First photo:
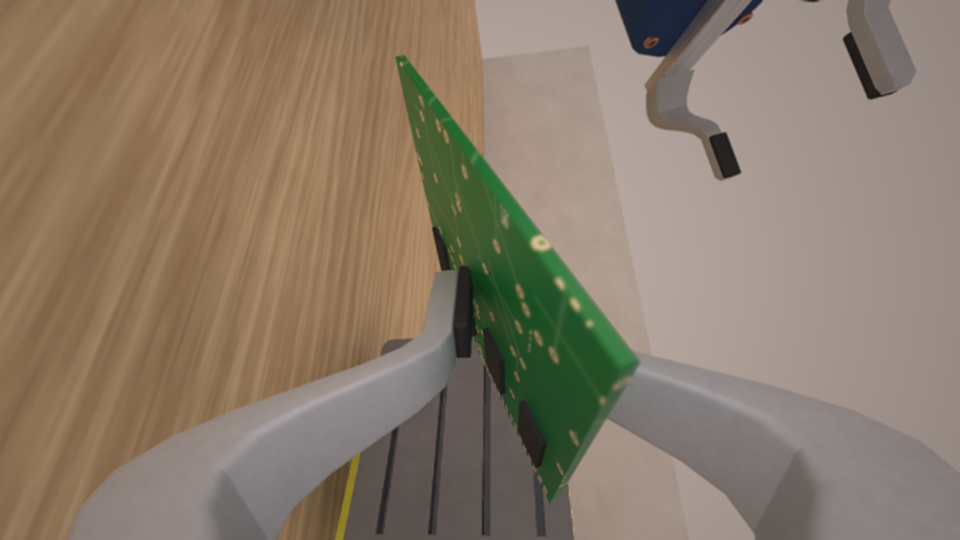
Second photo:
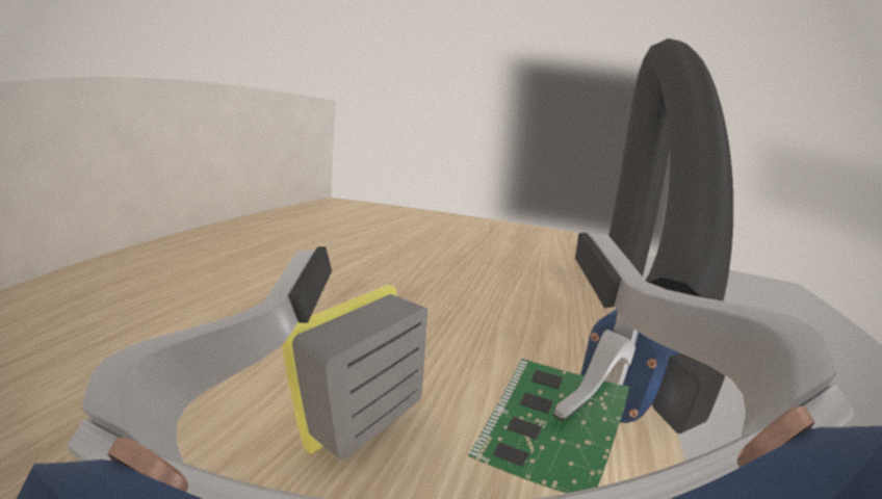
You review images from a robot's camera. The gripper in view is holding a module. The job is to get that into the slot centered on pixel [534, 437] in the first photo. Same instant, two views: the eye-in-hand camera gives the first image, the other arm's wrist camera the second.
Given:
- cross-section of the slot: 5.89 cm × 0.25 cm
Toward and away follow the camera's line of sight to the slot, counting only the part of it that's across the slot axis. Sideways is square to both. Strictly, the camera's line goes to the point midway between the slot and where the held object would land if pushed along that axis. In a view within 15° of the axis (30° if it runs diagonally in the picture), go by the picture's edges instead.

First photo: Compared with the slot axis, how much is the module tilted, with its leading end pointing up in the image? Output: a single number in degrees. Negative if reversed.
0.1
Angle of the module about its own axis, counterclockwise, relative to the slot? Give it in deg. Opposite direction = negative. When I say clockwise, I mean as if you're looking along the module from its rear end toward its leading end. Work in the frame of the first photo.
24.3
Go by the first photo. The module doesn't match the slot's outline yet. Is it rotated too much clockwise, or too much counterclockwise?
It's rotated too much counterclockwise.
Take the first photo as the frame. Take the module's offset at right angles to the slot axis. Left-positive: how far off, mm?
10 mm
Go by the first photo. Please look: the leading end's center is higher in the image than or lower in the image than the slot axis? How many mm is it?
lower, 2 mm
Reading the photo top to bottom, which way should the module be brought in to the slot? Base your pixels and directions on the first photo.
Toward the top
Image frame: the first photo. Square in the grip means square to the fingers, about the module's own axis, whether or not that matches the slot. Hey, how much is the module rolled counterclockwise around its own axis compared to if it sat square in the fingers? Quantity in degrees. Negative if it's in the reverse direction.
22.1
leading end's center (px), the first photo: (489, 367)
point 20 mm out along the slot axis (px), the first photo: (533, 419)
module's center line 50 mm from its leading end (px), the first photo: (473, 199)
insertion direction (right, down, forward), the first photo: [0.12, 0.63, 0.77]
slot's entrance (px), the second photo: (388, 343)
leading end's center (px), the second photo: (497, 404)
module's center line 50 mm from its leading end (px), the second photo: (598, 436)
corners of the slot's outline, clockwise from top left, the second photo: (348, 364), (421, 321), (421, 325), (348, 368)
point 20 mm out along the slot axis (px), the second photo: (418, 357)
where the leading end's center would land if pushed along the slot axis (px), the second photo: (391, 355)
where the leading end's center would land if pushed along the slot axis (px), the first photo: (508, 445)
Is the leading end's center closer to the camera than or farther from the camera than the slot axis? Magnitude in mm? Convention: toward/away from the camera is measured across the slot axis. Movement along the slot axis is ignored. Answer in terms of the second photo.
farther, 8 mm
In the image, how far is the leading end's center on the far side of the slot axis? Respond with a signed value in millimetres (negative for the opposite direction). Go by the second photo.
8
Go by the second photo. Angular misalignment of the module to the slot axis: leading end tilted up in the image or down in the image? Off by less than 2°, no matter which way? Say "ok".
down
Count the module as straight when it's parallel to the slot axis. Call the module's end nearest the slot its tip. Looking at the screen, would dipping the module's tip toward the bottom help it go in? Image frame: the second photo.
No
